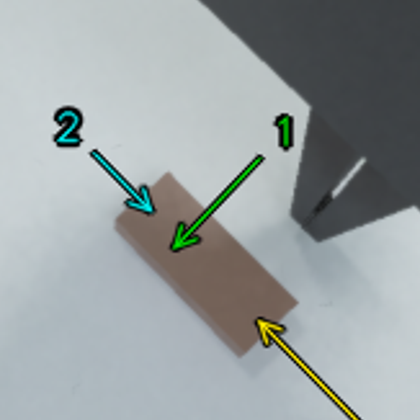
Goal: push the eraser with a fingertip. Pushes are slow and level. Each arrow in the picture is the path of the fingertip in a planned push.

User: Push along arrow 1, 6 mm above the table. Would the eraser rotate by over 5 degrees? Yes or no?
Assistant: Yes
